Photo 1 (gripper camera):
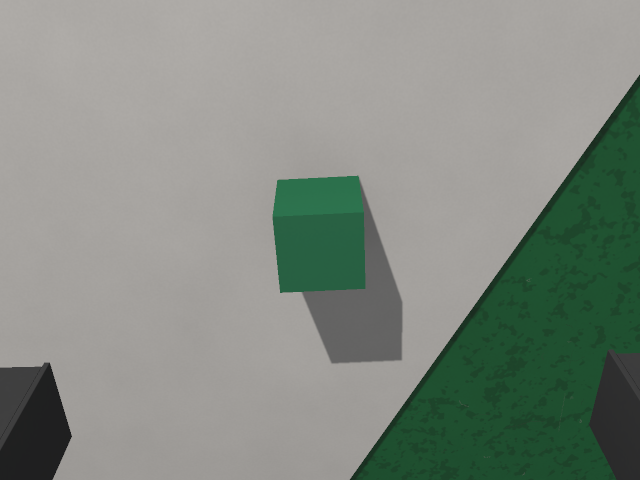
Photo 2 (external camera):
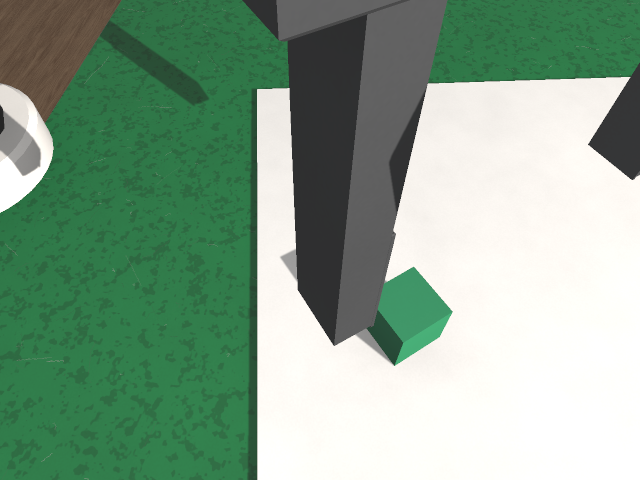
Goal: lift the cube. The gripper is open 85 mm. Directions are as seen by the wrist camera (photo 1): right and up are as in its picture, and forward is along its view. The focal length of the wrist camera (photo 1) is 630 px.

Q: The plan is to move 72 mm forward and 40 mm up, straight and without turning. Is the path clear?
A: Yes.

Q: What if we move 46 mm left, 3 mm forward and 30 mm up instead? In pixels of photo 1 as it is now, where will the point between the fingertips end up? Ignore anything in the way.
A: (48, 206)

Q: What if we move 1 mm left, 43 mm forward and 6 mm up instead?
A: (321, 322)

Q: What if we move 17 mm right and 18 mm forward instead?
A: (420, 370)

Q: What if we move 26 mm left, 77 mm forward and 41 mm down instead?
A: (231, 473)

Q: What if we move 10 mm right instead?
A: (392, 394)

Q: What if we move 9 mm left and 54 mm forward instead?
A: (287, 340)
